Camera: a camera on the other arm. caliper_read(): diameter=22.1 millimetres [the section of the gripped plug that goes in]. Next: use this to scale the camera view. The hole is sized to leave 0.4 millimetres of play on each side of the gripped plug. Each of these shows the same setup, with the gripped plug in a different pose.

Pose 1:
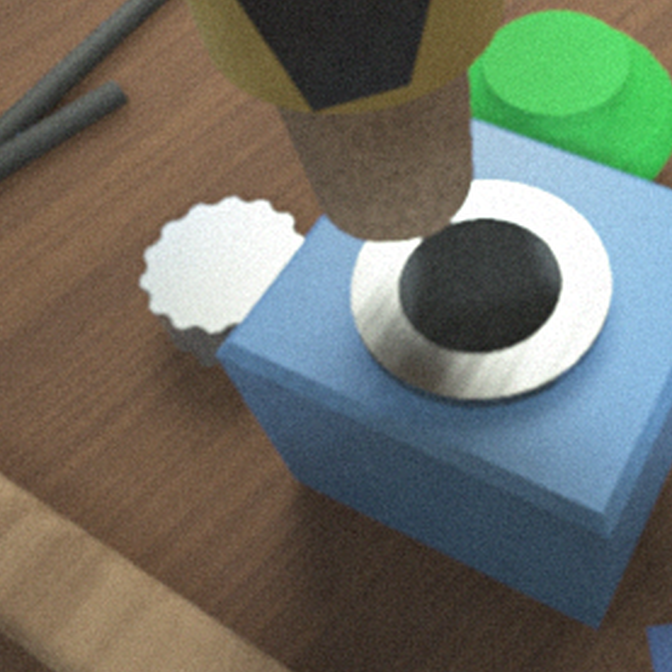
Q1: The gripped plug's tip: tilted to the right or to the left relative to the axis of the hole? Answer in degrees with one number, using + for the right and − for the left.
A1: 0
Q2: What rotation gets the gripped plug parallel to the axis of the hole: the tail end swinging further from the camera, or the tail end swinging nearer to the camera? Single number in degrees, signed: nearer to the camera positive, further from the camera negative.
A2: 0
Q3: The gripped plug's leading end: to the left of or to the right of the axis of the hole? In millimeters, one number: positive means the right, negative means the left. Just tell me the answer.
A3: -8.6
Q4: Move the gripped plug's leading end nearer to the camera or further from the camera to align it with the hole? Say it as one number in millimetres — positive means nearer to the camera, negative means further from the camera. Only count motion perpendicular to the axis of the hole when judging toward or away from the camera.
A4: 7.6

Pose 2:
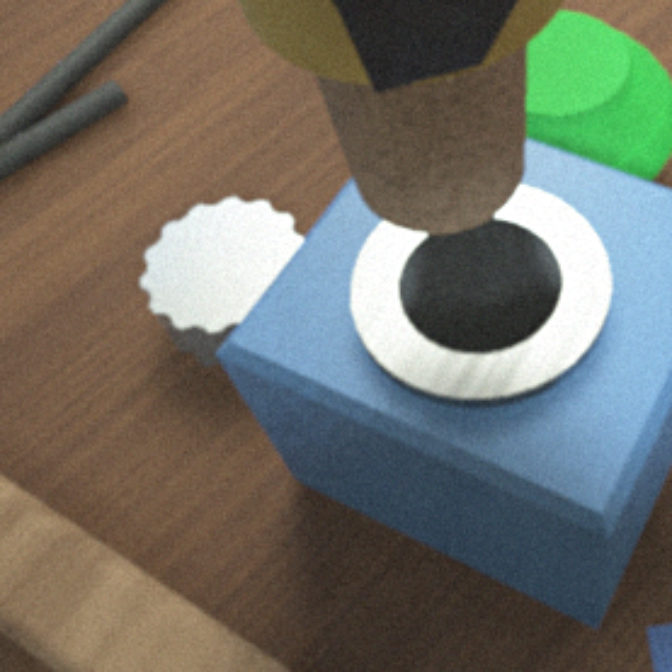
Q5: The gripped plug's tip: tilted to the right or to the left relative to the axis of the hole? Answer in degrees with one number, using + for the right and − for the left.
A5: 0
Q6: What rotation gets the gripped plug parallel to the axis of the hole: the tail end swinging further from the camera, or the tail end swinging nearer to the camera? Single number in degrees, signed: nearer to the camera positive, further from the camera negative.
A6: 0
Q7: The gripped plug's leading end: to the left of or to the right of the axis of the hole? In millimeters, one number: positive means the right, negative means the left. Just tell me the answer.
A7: -2.9
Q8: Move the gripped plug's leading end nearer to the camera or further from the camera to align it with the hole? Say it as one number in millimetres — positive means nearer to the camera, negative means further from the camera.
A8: 1.7

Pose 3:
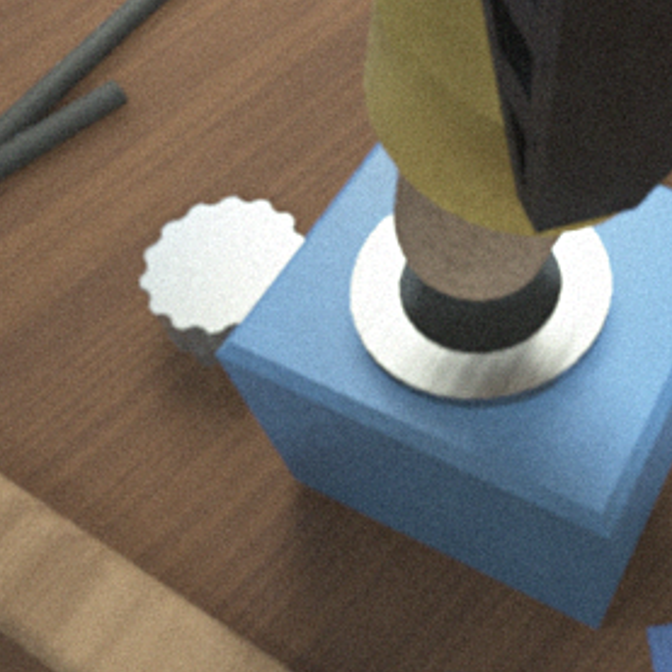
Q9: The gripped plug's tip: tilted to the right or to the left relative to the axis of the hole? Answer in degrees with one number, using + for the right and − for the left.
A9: -13
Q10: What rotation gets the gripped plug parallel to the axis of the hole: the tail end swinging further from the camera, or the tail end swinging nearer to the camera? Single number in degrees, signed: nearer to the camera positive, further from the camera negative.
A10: -11
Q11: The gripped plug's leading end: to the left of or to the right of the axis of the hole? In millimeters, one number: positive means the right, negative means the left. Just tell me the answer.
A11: -0.1
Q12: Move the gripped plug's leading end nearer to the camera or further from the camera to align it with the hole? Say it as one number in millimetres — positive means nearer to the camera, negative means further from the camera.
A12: 0.0
